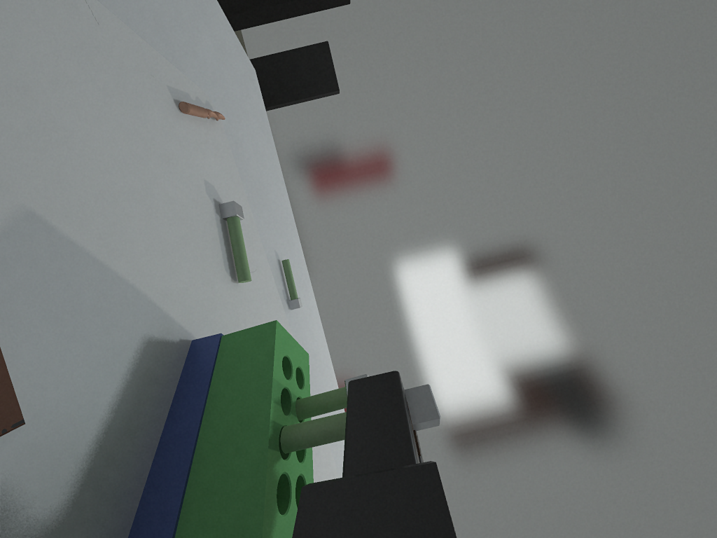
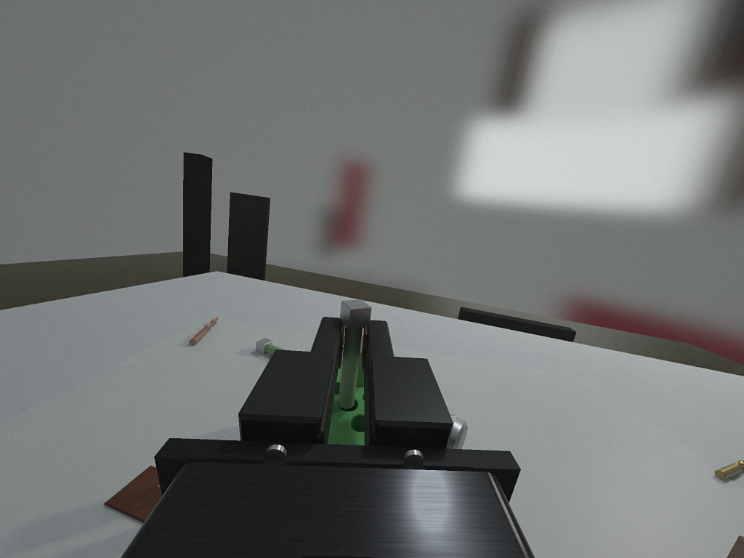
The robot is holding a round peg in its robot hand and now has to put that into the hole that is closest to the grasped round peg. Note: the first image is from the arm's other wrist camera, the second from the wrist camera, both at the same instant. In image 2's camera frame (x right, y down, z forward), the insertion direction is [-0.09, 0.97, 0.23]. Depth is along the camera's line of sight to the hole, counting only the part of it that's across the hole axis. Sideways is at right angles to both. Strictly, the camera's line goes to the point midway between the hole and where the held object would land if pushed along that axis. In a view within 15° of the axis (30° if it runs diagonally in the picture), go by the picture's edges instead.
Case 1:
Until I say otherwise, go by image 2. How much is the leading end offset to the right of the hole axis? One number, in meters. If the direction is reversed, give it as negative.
-0.0011
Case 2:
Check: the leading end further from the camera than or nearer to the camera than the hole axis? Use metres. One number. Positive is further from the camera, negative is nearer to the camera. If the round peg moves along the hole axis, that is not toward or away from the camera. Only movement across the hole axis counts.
0.0003
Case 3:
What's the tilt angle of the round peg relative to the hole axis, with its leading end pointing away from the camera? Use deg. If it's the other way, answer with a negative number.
1
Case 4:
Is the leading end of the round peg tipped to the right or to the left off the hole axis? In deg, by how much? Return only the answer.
1° left
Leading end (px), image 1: (285, 439)
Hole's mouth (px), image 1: (285, 442)
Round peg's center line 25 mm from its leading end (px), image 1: (346, 425)
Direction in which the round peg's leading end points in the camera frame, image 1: [-0.96, 0.26, 0.05]
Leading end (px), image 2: (346, 402)
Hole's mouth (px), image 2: (348, 403)
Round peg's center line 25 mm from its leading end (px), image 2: (350, 364)
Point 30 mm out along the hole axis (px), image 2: (351, 356)
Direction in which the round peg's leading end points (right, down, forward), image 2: [-0.11, 0.96, 0.25]
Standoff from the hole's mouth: 0.0003 m
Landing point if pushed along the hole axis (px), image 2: (346, 403)
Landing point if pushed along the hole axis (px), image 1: (285, 439)
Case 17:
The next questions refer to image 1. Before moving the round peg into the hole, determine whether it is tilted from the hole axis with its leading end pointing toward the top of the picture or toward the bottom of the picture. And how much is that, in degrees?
1° up
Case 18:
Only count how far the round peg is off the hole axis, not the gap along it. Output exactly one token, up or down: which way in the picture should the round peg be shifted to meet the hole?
down
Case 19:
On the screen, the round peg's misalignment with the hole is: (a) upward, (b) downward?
(a) upward
